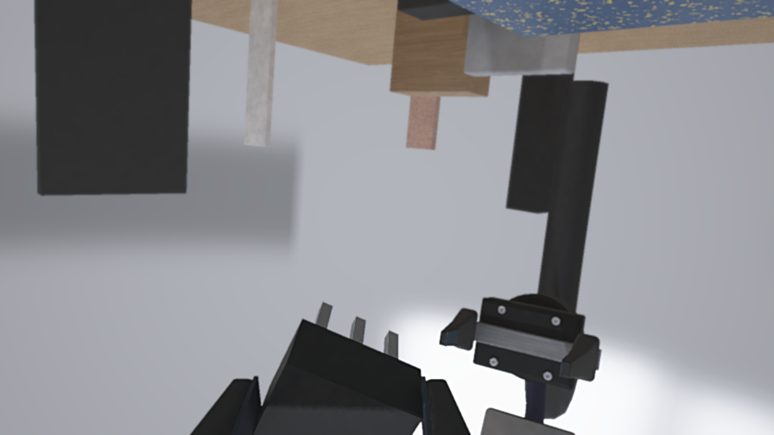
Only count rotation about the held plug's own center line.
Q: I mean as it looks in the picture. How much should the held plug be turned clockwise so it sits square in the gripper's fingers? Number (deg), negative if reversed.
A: -26
